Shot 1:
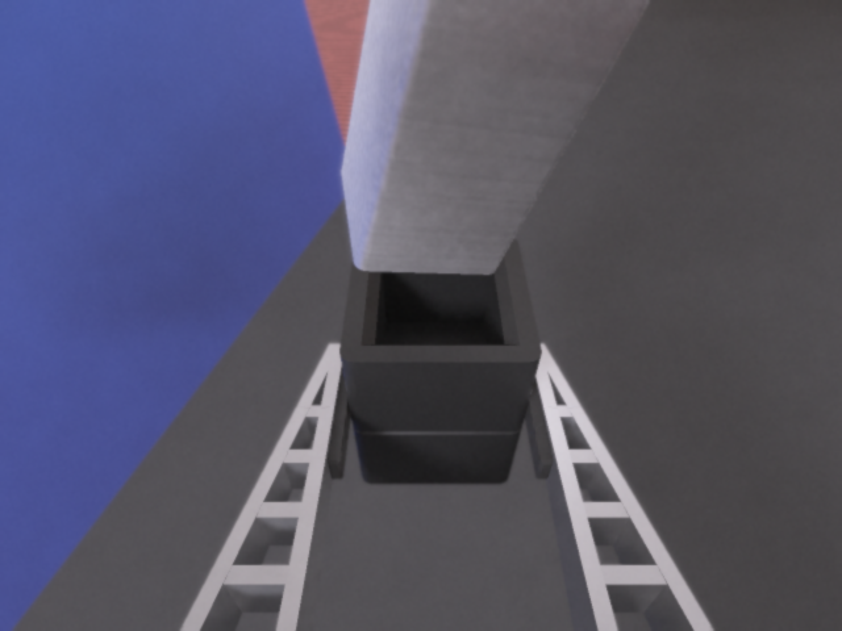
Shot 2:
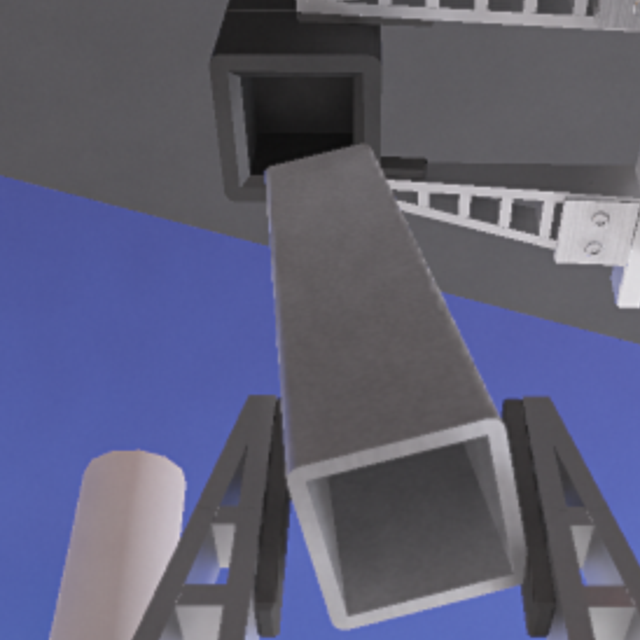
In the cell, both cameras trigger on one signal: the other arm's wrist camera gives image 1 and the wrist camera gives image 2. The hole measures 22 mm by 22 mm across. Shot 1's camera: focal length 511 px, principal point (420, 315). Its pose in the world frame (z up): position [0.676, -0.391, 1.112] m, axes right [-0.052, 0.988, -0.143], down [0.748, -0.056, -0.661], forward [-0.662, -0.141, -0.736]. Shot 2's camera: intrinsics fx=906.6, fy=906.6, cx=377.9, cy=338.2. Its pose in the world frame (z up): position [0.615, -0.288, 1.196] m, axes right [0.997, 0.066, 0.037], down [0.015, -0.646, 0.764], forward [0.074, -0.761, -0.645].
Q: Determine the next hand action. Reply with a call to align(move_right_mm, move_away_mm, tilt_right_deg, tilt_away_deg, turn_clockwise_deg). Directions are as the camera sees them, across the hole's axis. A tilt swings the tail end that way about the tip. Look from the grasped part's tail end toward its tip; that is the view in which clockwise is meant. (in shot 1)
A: align(3.6, 6.9, -15, 7, 12)

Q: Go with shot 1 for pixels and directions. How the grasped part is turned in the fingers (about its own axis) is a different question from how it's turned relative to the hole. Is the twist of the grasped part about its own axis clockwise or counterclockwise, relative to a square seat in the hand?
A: counterclockwise
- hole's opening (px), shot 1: (438, 291)
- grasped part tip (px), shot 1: (416, 218)
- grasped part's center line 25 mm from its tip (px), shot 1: (476, 46)
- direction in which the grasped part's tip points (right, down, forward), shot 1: [-0.26, 0.57, 0.78]
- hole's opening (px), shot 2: (299, 133)
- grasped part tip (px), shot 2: (329, 206)
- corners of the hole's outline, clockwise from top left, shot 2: (239, 81), (353, 82), (354, 180), (248, 180)
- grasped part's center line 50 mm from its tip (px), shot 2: (359, 321)
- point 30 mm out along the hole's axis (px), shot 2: (288, 217)
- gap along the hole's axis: 20.6 mm
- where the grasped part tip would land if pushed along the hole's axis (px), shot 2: (333, 150)
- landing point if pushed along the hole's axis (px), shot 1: (417, 318)

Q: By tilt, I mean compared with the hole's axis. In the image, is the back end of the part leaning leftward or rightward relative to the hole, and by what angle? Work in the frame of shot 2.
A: Rightward, 5°

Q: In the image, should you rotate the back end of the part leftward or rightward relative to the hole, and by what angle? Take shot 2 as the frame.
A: Leftward, 5°
